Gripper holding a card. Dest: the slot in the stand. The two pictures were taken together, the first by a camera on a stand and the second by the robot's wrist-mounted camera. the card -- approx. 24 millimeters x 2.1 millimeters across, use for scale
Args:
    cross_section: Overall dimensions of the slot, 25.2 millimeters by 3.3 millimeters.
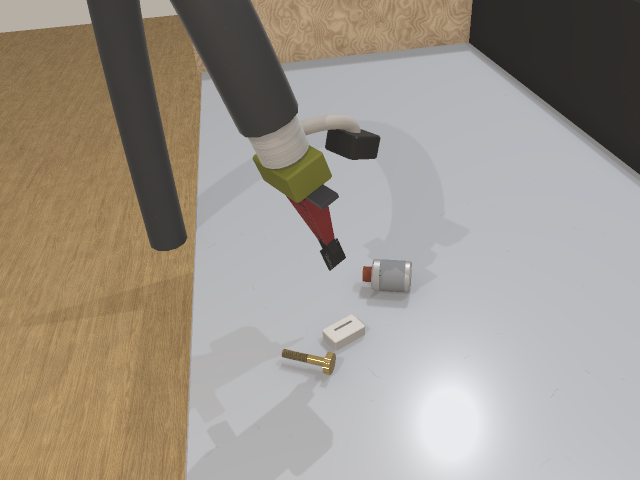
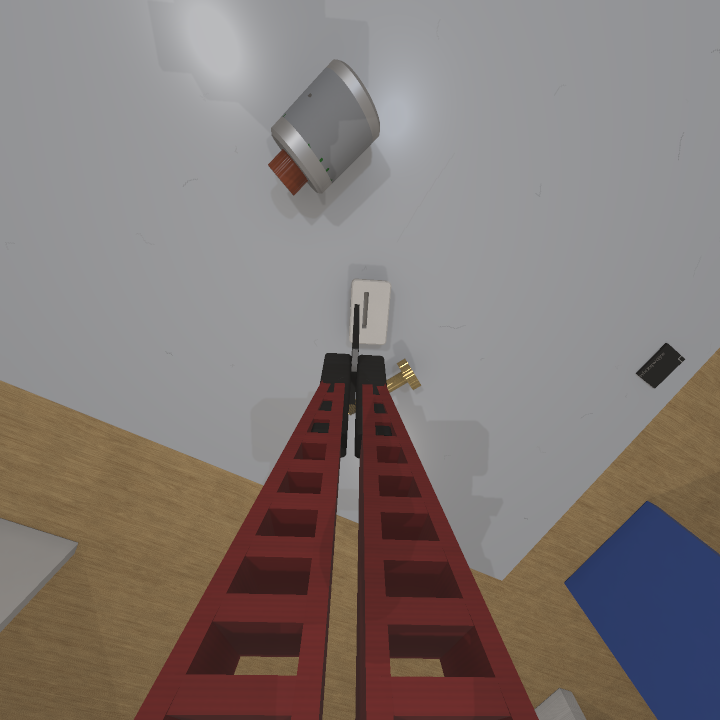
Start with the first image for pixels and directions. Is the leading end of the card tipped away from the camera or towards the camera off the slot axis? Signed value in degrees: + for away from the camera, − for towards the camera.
9

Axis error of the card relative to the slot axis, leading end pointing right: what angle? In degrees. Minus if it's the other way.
16

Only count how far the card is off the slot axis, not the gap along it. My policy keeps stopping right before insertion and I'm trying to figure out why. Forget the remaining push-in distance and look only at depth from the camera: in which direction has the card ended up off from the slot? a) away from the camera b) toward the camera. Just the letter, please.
a

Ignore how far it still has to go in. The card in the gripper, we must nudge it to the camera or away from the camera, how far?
To the camera, 9.9 mm.
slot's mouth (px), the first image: [343, 325]
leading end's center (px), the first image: [337, 264]
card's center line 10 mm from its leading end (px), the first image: [334, 258]
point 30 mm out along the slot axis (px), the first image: [342, 306]
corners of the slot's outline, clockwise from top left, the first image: [333, 329], [350, 320], [352, 321], [335, 330]
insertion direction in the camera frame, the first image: [0.06, 0.82, 0.57]
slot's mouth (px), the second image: [365, 310]
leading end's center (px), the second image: [355, 330]
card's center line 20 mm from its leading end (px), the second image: [354, 357]
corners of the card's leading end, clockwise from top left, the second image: [354, 303], [359, 304], [356, 354], [351, 353]
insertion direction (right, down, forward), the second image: [-0.06, -0.31, 0.95]
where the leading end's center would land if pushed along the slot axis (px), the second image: [351, 304]
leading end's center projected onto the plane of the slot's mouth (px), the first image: [340, 319]
